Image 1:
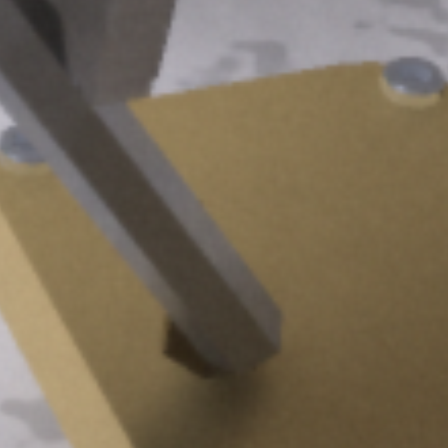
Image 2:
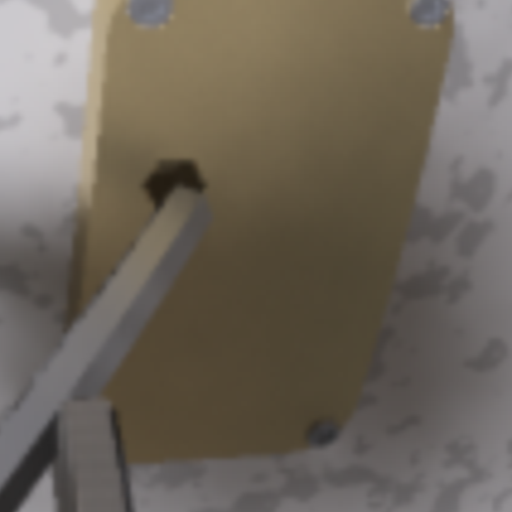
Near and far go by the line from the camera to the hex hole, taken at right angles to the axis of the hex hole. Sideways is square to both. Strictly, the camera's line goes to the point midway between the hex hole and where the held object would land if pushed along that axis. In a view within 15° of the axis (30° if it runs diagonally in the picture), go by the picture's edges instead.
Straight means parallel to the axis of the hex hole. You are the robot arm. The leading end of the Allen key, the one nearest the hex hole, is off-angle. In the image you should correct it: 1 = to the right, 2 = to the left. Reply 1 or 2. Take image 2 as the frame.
2
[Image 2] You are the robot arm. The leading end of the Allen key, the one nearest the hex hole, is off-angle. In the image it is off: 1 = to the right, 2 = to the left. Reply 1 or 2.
1
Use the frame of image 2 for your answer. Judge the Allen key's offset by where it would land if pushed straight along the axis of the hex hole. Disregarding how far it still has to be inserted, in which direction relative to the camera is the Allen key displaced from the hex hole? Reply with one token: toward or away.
away
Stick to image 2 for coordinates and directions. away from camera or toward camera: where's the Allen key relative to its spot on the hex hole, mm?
away from camera, 3 mm
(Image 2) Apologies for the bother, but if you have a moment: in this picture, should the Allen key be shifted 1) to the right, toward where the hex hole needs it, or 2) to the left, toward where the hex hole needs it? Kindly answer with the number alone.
2
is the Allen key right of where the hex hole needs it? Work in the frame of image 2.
yes
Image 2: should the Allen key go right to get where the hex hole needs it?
no
